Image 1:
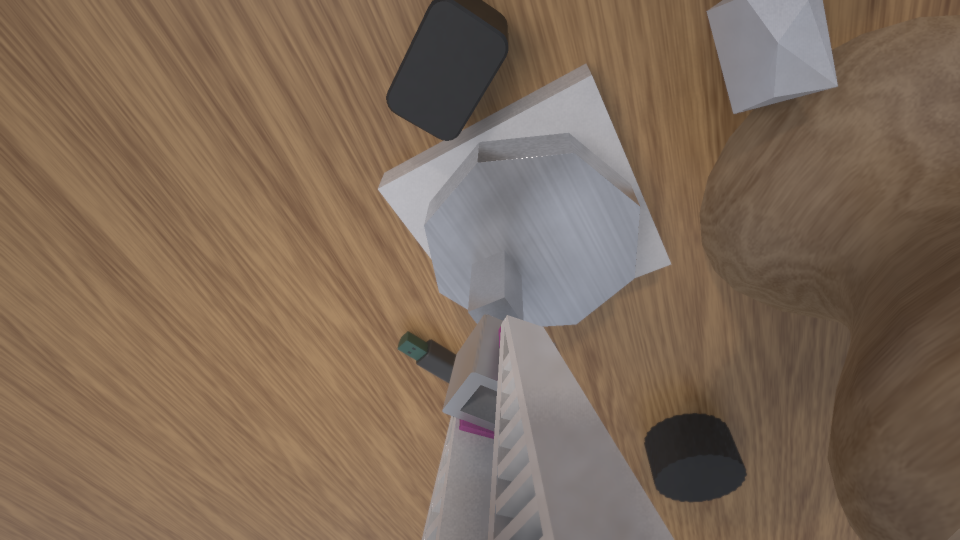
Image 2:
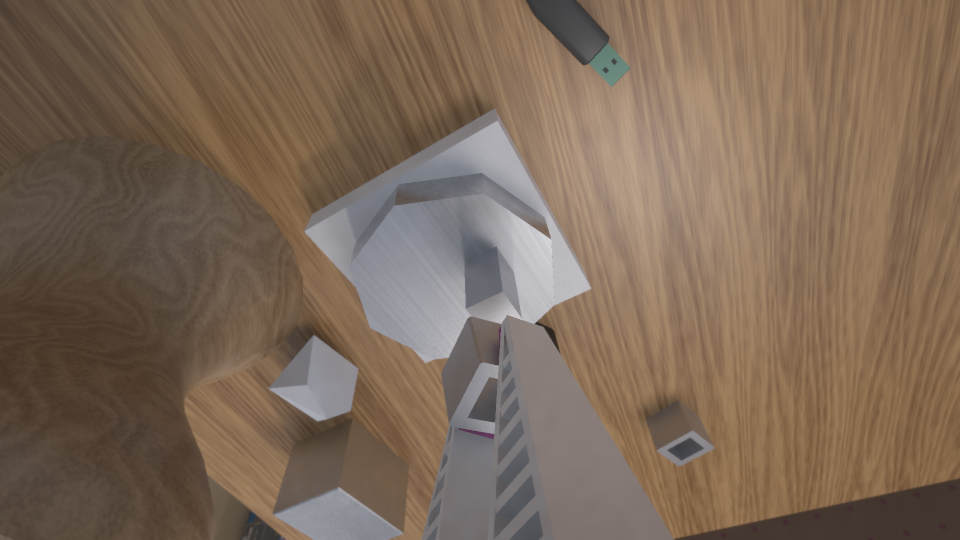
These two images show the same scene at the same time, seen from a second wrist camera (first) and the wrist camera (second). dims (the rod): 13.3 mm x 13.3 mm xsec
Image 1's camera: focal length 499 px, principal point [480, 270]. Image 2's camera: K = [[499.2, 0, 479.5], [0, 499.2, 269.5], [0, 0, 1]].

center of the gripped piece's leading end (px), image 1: [504, 349]
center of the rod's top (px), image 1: [496, 318]
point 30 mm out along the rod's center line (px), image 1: [494, 393]
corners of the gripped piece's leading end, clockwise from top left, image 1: [485, 312], [557, 342], [521, 381], [455, 355]
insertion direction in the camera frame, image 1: [0.04, -0.61, 0.79]
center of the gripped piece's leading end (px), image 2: [488, 353]
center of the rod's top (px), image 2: [494, 314]
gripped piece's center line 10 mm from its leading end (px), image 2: [495, 376]
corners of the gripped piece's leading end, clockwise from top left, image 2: [468, 315], [538, 332], [506, 388], [439, 374]
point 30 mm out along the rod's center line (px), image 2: [501, 386]
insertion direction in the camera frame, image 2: [-0.04, -0.58, 0.81]
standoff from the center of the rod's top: 0.015 m
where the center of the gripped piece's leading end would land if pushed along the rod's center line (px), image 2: [486, 319]
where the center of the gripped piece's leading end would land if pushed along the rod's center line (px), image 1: [504, 313]
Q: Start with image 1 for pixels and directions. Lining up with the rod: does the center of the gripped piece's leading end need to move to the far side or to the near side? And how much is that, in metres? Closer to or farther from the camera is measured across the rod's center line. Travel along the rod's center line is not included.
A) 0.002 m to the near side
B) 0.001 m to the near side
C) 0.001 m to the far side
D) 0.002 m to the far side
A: D
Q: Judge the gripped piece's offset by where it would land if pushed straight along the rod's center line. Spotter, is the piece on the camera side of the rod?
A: Yes
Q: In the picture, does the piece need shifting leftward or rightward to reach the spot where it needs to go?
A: It needs shifting leftward.
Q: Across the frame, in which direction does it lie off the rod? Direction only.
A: right
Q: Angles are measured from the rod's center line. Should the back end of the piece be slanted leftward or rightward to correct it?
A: It should be slanted rightward.
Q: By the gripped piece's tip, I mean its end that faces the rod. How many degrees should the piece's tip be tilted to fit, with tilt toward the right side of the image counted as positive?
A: -7°
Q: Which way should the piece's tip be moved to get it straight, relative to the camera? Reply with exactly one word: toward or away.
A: away
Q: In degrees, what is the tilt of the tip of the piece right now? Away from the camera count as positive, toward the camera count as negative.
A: -5°
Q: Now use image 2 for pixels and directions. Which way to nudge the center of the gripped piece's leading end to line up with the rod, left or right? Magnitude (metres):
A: right, 0.003 m
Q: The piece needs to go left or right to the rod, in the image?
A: Right
